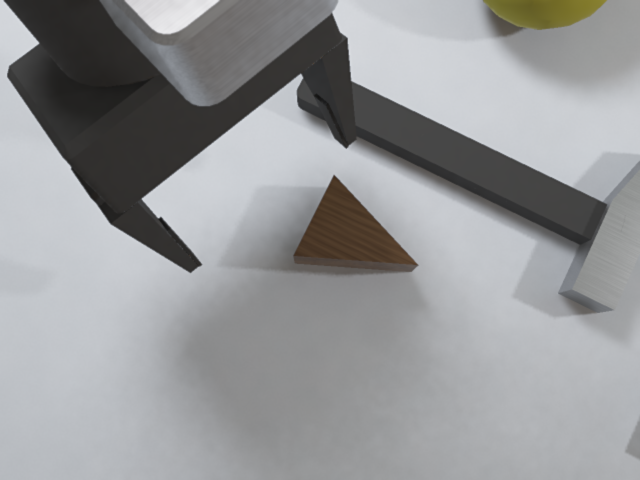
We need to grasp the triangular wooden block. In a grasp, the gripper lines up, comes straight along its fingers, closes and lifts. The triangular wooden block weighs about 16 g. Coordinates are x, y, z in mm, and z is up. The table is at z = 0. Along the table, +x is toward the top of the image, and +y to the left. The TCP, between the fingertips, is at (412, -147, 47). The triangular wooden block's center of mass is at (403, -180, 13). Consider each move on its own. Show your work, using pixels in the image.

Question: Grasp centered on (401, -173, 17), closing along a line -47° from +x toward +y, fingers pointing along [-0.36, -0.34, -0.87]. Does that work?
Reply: Open fingertips: (271, 297) and (393, 183)
Their height above the table: 17 mm
Way in: clear.
The fingers overlap it by 13 mm from their tips.
Width at the pads: 36 mm
Once gripped, the pads press on it head-on.
Weight: about 16 g
Center of mass: (347, 236)
The pads can hold that.
Answer: Yes.

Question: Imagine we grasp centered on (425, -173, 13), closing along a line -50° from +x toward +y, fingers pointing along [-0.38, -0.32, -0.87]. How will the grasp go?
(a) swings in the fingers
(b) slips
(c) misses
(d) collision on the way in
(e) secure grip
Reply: Open fingertips: (269, 238) and (395, 135)
Their height above the table: 13 mm
Way in: a finger hits the hammer at (390, 125).
Answer: d

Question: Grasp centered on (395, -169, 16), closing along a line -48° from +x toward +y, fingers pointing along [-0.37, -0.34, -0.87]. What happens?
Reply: Open fingertips: (260, 308) and (384, 196)
Their height above the table: 16 mm
Way in: clear.
The fingers overlap it by 13 mm from their tips.
Width at the pads: 36 mm
Once gripped, the pads press on it head-on.
Weight: about 16 g
Center of mass: (347, 236)
The pads can hold that.
Answer: It's held firmly, and lifts cleanly.

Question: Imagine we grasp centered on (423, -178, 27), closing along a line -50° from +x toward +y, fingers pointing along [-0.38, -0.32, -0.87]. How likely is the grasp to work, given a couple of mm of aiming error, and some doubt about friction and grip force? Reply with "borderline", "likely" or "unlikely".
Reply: Open fingertips: (277, 237) and (408, 131)
Their height above the table: 27 mm
Way in: clear.
The fingers overlap it by 1 mm from their tips.
They meet a corner or a slope.
That's too steep for friction to hold.
Answer: unlikely
